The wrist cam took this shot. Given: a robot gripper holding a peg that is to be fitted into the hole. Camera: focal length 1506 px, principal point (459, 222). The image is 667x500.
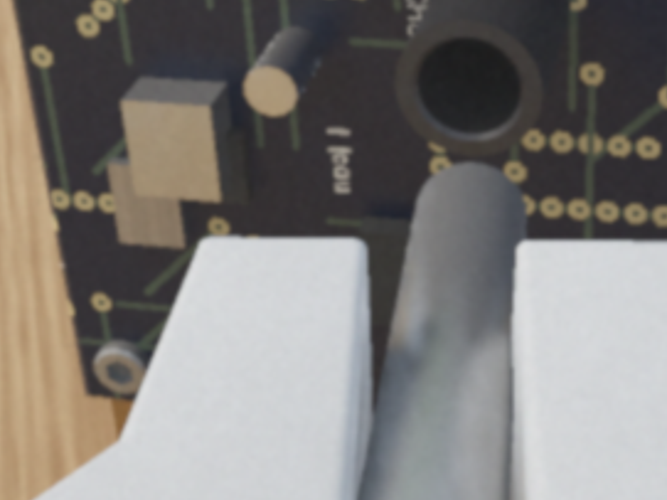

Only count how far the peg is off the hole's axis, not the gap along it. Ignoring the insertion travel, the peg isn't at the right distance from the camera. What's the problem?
It's too far from the camera.

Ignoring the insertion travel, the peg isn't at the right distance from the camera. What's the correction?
Bring it closer to the camera.

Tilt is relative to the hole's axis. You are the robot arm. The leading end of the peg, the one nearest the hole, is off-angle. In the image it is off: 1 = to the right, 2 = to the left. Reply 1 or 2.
2

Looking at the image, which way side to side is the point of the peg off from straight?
Left

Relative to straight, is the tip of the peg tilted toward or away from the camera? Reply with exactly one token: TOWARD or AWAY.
AWAY

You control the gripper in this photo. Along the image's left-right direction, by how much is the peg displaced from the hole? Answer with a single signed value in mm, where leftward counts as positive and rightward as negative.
-3 mm

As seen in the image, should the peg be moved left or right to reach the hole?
Left
